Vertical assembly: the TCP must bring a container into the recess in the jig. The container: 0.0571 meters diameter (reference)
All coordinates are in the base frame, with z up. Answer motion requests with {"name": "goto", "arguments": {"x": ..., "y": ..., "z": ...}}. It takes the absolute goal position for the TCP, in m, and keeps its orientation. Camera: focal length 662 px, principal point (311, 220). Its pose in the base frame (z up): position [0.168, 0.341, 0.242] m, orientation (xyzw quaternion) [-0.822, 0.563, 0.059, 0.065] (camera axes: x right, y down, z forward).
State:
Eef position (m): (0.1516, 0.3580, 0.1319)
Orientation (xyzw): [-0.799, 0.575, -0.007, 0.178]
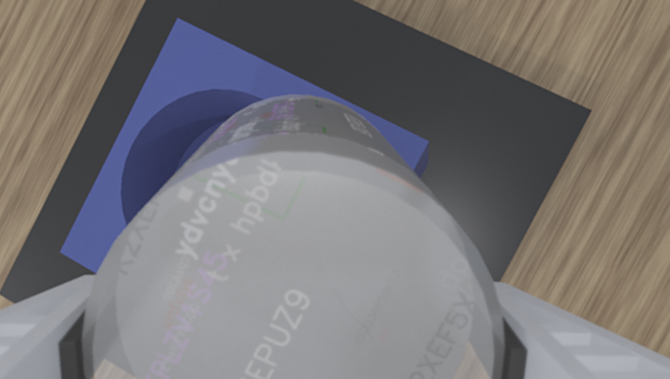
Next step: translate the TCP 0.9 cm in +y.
{"name": "goto", "arguments": {"x": 0.1516, "y": 0.3670, "z": 0.1319}}
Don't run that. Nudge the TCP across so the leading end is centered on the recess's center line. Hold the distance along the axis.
{"name": "goto", "arguments": {"x": 0.1462, "y": 0.3845, "z": 0.1319}}
